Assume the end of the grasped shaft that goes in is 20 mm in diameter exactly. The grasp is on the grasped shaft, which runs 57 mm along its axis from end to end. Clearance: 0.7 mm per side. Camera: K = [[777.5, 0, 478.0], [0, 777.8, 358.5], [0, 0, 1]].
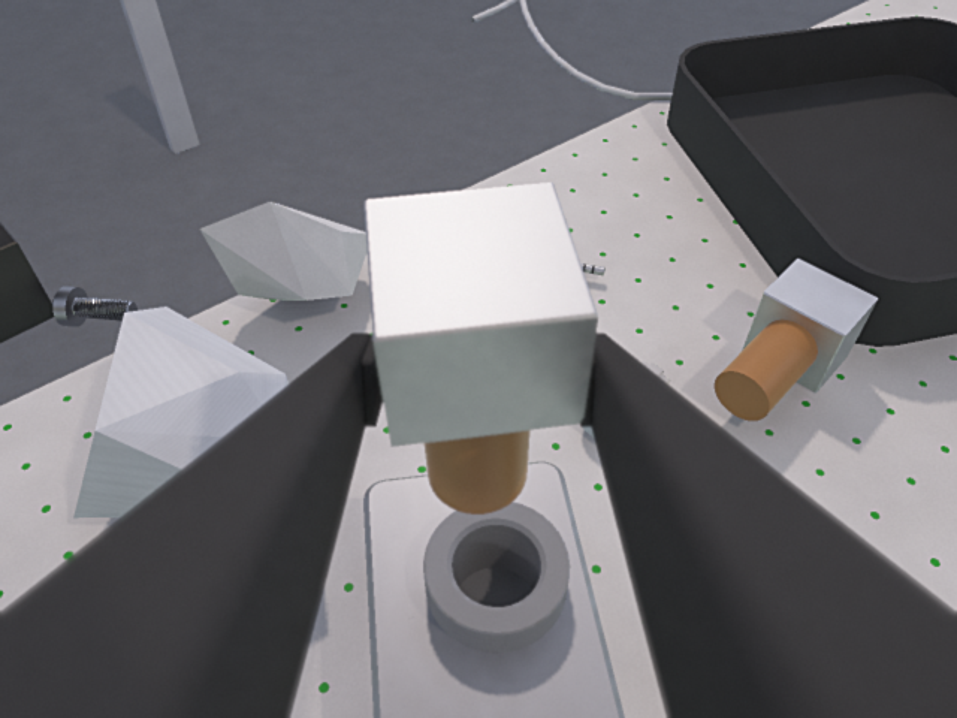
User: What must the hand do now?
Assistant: Move the grasped shaft 5 mm right. Then push it straight in.
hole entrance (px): (496, 562)
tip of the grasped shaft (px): (477, 470)
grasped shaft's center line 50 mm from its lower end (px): (473, 288)
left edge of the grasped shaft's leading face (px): (427, 469)
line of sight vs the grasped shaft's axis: 33 degrees
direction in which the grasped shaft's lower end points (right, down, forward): [0.01, 0.66, 0.75]
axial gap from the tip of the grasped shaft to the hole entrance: 39 mm
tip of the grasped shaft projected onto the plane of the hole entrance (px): (477, 562)
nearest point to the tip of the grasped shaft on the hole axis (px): (500, 469)
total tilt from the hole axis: 1 degree
